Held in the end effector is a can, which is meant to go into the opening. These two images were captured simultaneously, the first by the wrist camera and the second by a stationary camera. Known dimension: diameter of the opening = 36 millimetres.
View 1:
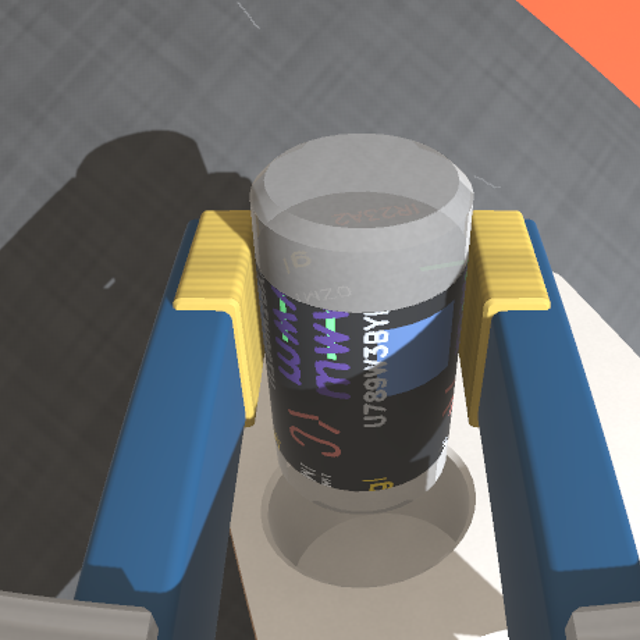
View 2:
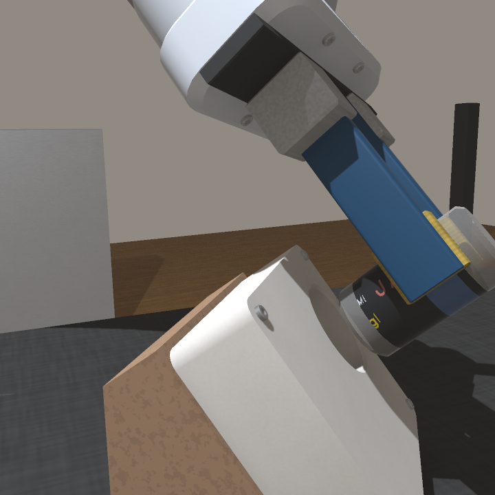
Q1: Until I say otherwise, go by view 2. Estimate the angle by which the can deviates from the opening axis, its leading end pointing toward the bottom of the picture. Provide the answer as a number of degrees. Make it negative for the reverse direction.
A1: 3.7
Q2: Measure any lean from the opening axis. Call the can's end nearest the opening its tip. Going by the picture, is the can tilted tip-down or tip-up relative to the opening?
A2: tip-down
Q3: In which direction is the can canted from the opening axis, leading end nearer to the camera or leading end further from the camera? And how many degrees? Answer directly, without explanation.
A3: 5.7 degrees further
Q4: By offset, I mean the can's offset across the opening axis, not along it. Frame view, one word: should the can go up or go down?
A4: up
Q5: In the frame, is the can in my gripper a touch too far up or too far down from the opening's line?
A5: down
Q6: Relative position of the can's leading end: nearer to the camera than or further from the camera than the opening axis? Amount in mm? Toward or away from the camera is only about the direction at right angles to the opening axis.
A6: 0.0 mm
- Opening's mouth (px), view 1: (367, 498)
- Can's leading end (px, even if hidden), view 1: (361, 453)
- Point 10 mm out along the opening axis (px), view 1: (361, 460)
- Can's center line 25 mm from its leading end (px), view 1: (361, 346)
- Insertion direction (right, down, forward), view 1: [0.10, 0.84, 0.53]
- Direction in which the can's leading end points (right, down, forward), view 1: [0.00, 0.81, 0.58]
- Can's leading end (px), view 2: (361, 325)
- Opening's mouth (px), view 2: (338, 326)
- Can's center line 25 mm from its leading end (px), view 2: (416, 286)
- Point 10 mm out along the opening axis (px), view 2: (360, 313)
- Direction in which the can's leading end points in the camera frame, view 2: [-0.70, 0.60, 0.39]
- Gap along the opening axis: 7.8 mm
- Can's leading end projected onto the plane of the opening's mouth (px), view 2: (343, 335)
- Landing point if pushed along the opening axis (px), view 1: (366, 482)
